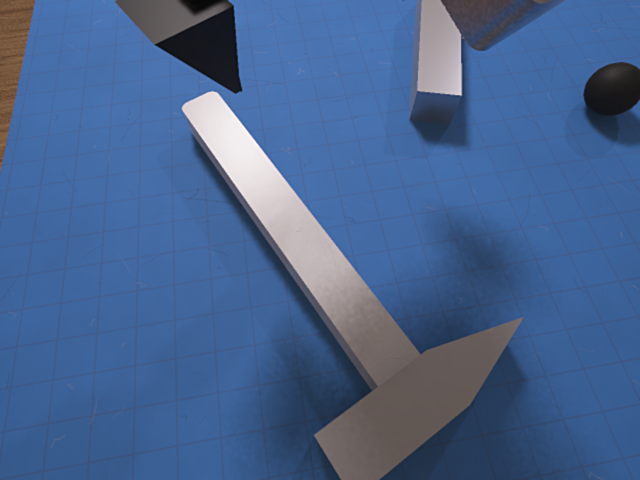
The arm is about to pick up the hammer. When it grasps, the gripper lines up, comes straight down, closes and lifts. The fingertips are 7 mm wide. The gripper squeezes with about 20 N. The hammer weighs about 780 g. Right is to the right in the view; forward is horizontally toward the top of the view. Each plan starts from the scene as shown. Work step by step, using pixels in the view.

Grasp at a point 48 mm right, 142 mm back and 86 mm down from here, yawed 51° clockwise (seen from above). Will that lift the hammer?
Open fingertips: (320, 339) and (512, 381)
Their height above the table: 13 mm
Way in: clear.
The fingers overlap it by 18 mm from their tips.
They meet a corner or a slope.
That's too steep for friction to hold.
Answer: No.

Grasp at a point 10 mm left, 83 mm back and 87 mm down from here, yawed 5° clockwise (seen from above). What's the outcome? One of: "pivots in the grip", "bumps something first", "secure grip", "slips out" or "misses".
Open fingertips: (232, 306) and (376, 218)
Their height above the table: 12 mm
Way in: clear.
The fingers overlap it by 11 mm from their tips.
Width at the pads: 27 mm
Once gripped, the pads press on it head-on.
Weight: about 780 g
Center of mass: (393, 379), 83 mm horizontally from the middle of where it's gripped
That's more twist than the pads can resist.
Answer: pivots in the grip
